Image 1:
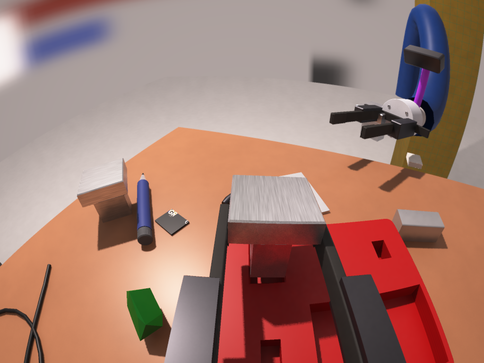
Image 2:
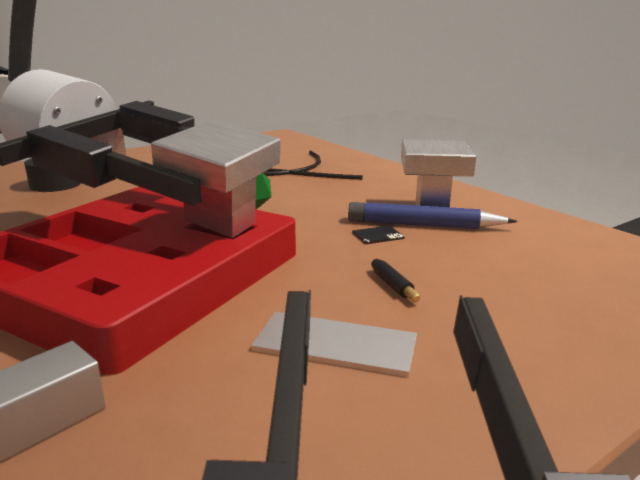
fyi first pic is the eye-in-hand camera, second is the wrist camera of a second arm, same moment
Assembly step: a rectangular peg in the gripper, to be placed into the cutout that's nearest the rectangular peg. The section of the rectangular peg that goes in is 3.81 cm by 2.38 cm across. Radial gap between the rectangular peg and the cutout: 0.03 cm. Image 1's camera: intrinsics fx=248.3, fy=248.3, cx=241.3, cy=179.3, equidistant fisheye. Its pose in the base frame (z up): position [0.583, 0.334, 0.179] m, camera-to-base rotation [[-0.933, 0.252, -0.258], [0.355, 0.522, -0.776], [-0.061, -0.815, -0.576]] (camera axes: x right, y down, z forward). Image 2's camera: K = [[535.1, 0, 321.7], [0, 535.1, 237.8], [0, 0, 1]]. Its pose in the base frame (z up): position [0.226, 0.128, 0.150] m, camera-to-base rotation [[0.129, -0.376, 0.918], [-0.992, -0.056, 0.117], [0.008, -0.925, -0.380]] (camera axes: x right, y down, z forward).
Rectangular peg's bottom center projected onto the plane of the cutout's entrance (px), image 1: (266, 260)
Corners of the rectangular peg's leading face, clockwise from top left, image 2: (184, 219), (208, 206), (255, 222), (232, 237)
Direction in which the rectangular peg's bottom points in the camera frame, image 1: [-0.03, 0.88, 0.47]
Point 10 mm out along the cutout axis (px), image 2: (219, 211)
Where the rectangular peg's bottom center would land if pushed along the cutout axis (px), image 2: (220, 226)
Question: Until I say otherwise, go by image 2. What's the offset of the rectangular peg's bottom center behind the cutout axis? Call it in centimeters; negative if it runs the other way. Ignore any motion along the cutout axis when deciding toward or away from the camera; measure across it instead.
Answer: 0.0
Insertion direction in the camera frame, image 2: [-0.01, 0.92, 0.38]
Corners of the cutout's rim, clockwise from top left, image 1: (249, 241), (279, 240), (284, 281), (250, 283)
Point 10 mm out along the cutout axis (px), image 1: (266, 252)
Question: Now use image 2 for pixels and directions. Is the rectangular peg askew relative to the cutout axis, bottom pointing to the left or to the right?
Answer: Left
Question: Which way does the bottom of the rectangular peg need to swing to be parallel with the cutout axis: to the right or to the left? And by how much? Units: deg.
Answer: Right, 2°
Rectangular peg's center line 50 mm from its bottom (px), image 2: (218, 147)
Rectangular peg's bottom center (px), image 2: (220, 221)
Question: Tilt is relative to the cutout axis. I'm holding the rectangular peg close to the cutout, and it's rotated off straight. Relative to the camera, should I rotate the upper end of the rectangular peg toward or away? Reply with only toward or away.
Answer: away
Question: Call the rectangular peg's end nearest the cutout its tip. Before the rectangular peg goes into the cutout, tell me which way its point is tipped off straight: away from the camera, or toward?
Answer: Away
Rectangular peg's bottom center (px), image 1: (266, 257)
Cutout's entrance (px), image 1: (266, 260)
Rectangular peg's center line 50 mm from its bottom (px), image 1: (273, 201)
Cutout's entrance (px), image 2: (220, 226)
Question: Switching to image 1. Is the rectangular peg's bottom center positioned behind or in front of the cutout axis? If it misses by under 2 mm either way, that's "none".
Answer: none
